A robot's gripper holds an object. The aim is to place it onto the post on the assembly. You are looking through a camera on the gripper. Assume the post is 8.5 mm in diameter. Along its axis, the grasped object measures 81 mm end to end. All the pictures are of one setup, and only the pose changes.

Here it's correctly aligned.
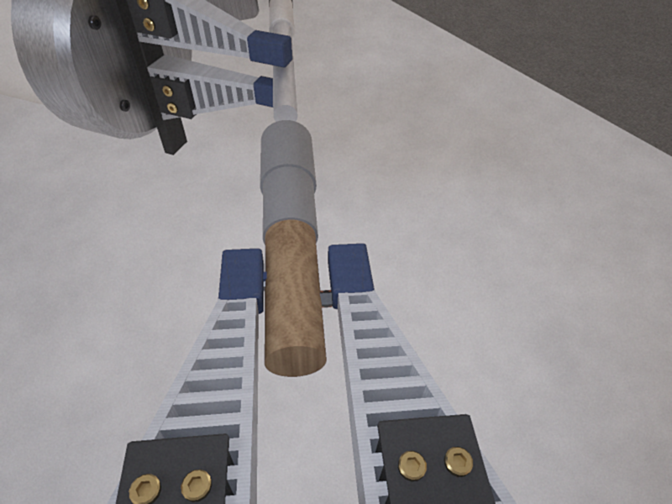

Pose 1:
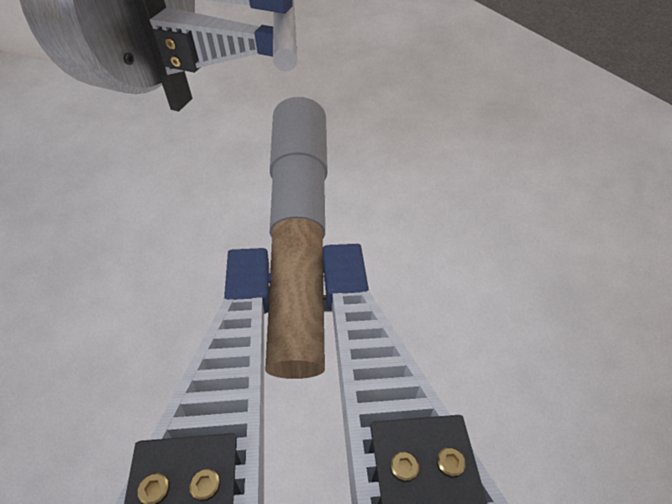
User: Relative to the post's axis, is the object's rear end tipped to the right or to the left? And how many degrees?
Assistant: Left, 3 deg
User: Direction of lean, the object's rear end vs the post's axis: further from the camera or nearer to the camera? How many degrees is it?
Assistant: Further, 8 deg

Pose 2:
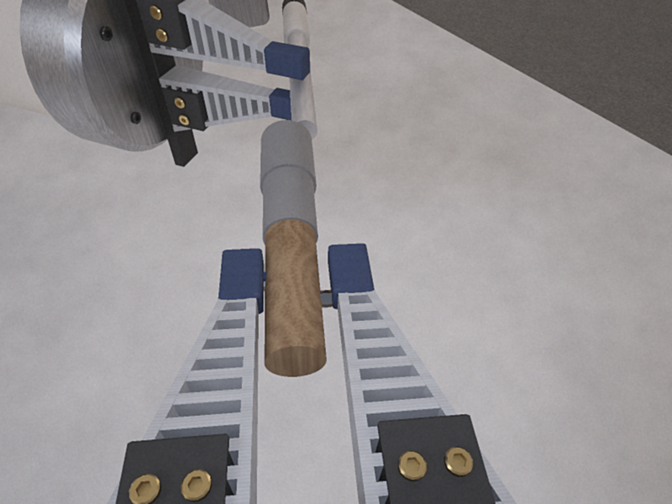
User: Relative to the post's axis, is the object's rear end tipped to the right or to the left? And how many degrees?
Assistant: 0 deg
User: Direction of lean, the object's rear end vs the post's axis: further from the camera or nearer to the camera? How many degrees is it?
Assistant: 0 deg

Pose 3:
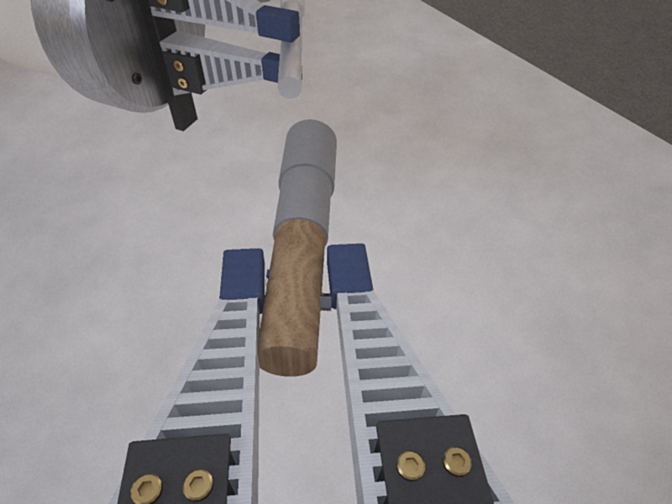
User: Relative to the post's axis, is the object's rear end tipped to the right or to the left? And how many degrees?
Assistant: Left, 5 deg
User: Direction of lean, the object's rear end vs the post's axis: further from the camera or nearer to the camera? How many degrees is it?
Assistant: 0 deg

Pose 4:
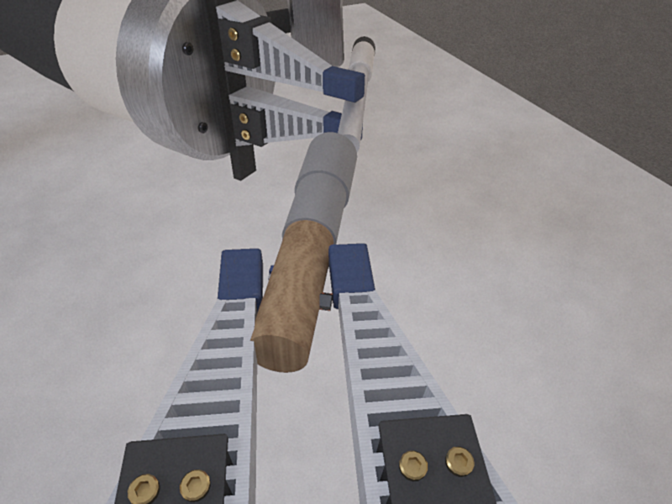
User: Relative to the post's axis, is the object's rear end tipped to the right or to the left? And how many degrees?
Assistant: Left, 2 deg
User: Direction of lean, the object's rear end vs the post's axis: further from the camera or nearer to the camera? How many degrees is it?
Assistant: Further, 2 deg

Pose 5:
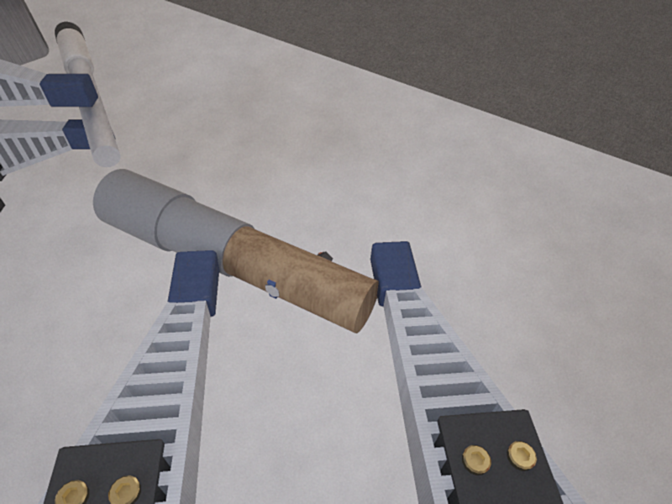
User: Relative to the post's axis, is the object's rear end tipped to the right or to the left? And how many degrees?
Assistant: Right, 34 deg

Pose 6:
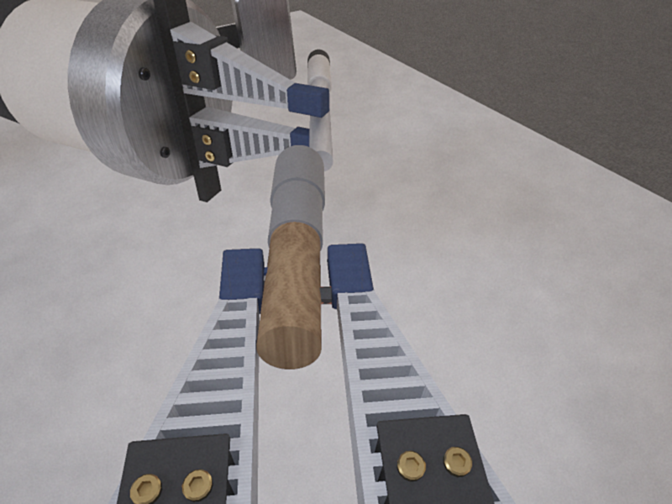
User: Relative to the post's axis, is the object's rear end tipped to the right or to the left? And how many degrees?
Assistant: 0 deg
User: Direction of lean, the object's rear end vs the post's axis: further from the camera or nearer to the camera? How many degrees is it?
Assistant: Nearer, 3 deg

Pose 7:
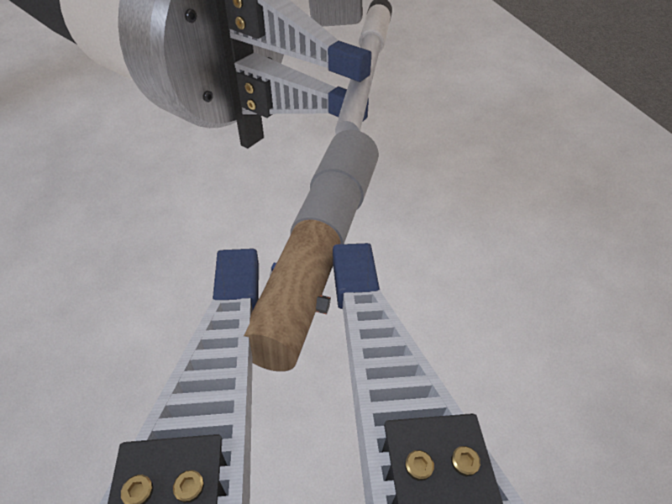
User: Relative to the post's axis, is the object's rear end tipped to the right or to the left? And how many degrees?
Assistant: Left, 6 deg
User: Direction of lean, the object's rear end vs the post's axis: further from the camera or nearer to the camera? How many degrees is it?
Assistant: Nearer, 2 deg
